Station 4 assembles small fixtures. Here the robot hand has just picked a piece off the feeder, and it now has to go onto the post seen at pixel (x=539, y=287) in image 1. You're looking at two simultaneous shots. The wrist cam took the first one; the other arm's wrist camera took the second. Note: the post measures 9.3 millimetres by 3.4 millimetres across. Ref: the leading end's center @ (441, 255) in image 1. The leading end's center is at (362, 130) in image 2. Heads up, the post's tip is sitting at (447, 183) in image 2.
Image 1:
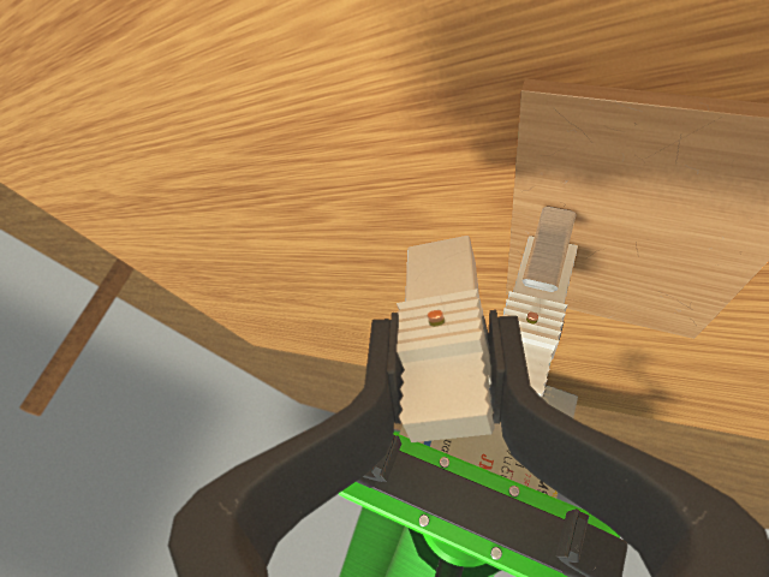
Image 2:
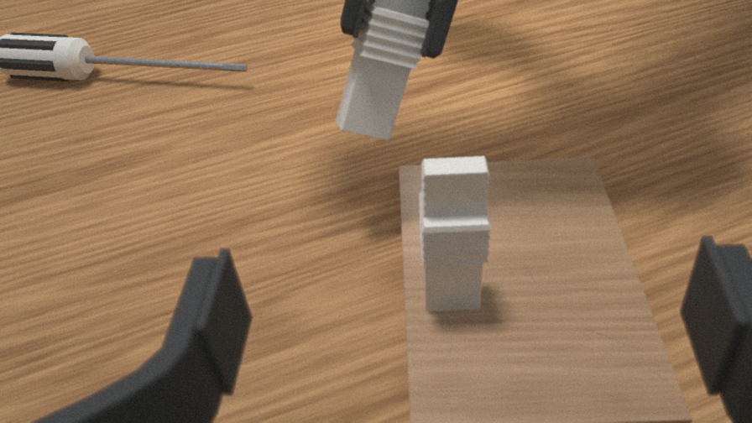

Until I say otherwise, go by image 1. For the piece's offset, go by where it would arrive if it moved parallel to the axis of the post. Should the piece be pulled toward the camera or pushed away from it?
pushed
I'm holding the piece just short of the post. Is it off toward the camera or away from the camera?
It's off toward the camera.
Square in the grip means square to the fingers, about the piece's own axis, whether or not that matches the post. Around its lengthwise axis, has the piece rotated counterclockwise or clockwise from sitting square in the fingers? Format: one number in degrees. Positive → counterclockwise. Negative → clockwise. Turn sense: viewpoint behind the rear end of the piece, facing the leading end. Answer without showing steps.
11
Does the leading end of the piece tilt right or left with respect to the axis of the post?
Left
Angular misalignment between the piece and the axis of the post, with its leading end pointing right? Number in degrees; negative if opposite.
-16
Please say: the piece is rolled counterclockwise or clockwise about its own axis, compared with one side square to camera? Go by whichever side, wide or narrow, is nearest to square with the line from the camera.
Counterclockwise
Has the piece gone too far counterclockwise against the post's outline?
Yes
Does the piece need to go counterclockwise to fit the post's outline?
No
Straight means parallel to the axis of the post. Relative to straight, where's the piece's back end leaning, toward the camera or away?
It's leaning toward the camera.
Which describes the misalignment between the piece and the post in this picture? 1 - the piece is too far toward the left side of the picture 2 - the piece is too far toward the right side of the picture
1
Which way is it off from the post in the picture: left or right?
Left
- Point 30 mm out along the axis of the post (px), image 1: (510, 395)
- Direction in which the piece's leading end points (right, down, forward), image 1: [0.06, -0.67, 0.74]
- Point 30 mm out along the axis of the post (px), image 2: (448, 90)
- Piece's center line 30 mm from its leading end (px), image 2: (391, 28)
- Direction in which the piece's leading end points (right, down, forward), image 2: [-0.27, 0.89, 0.36]
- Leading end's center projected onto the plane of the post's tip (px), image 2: (363, 148)
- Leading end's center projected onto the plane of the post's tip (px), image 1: (449, 233)
